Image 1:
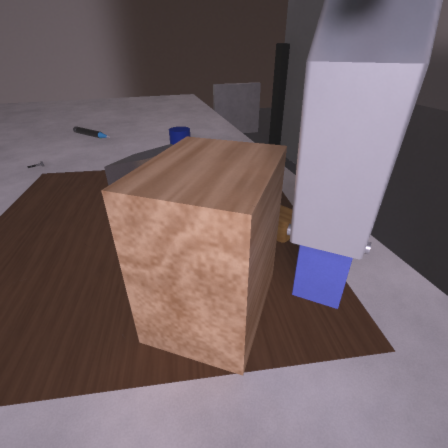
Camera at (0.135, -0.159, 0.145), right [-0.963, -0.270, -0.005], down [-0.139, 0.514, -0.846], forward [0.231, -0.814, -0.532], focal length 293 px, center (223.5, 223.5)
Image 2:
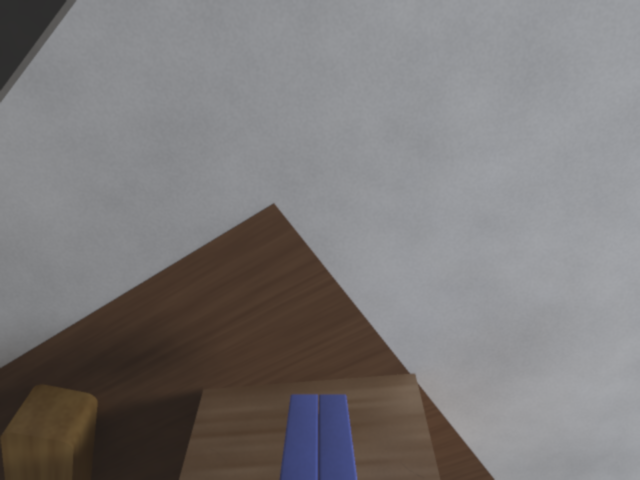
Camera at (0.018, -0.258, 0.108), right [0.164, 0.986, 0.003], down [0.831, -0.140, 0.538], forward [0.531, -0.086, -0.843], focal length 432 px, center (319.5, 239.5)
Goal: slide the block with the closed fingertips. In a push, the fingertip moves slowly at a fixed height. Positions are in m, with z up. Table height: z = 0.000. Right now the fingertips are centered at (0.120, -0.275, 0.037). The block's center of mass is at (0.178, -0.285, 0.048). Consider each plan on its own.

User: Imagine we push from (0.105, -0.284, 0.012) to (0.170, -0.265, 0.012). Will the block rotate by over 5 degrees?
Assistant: Yes

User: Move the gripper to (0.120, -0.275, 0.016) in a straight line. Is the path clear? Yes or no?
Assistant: Yes
